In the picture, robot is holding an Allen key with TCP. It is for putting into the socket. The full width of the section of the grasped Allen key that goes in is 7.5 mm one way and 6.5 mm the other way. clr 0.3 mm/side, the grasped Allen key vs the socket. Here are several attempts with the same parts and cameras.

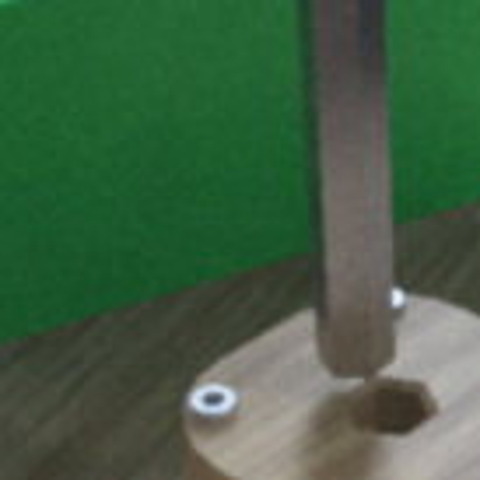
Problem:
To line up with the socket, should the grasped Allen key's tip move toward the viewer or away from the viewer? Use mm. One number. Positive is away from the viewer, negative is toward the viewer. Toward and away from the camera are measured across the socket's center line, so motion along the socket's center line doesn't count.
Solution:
-3
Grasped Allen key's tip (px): (356, 361)

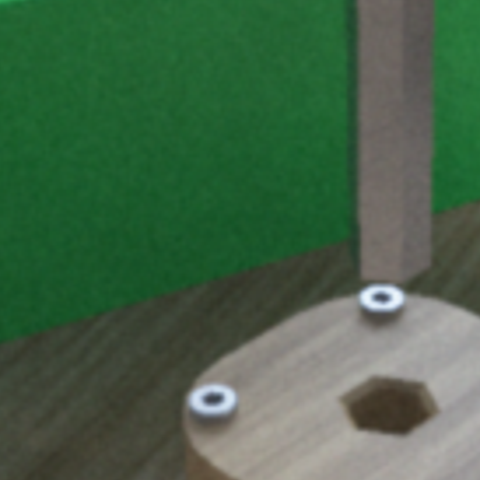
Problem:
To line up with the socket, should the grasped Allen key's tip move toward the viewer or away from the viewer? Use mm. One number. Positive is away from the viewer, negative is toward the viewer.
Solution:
0
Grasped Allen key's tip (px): (389, 265)

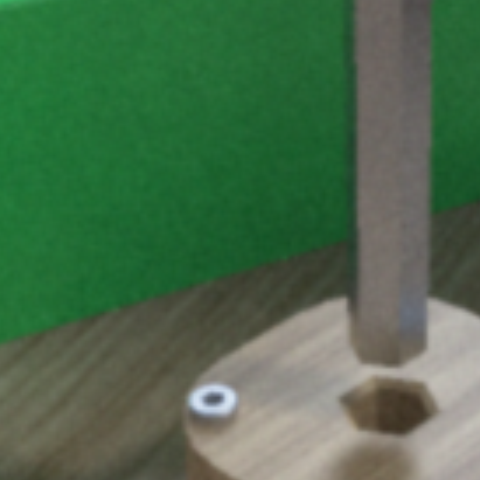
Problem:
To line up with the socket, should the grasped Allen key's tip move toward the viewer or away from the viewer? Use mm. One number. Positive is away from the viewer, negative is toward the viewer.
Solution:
0
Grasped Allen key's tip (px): (387, 349)

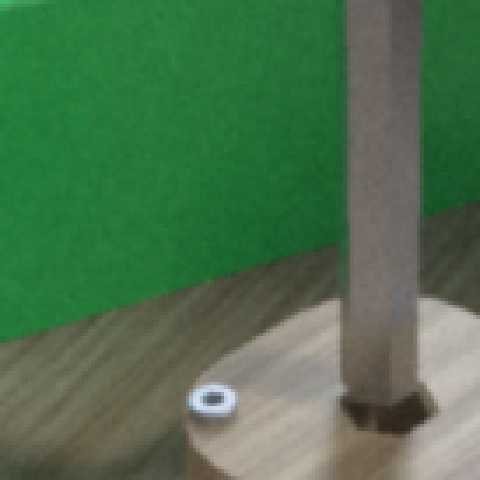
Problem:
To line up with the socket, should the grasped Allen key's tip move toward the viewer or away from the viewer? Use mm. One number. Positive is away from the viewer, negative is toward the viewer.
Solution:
-2
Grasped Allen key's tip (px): (378, 388)

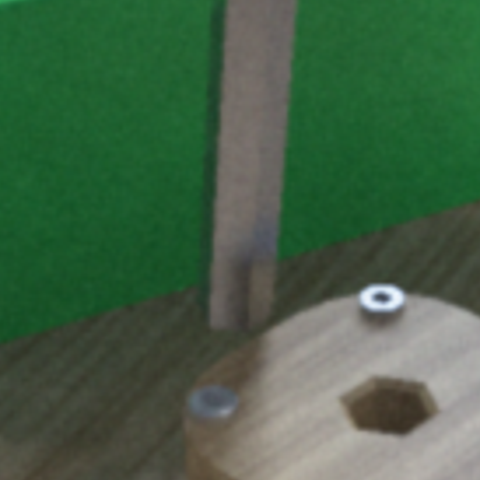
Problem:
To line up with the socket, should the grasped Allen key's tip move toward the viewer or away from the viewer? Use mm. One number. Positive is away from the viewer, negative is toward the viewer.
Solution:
-15
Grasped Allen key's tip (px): (233, 312)

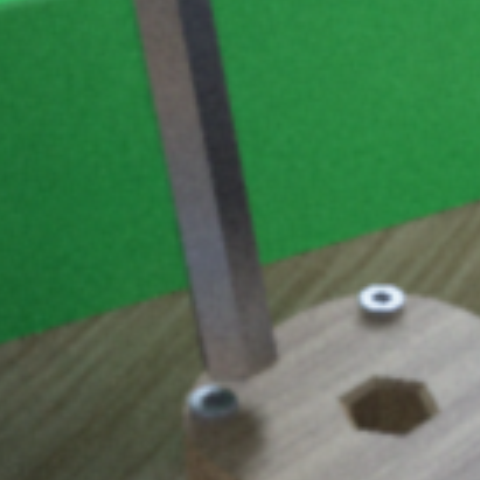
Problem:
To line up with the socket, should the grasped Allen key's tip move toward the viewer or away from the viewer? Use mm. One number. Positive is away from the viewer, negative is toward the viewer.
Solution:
-2
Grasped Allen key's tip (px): (241, 367)

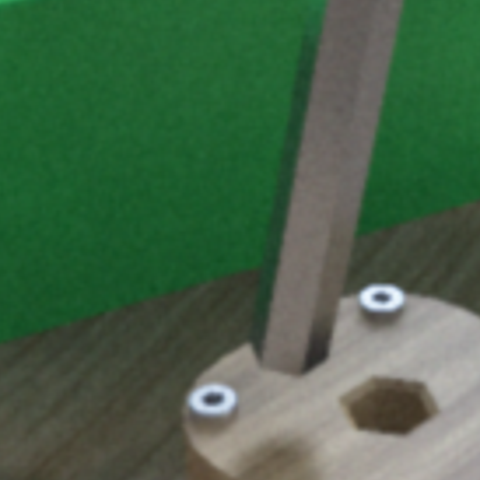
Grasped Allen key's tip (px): (287, 354)

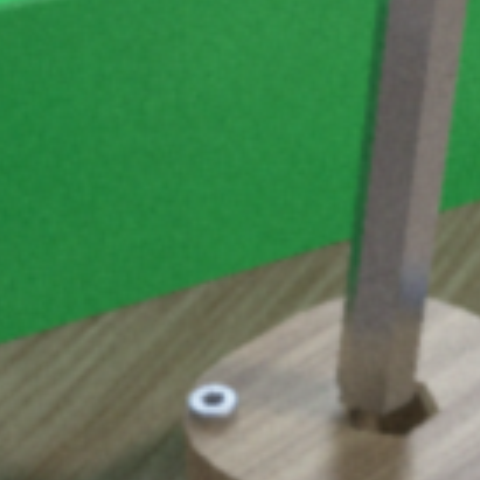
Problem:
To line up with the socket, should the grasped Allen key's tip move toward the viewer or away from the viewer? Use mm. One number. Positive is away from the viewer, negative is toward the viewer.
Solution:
0
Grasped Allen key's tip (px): (373, 392)
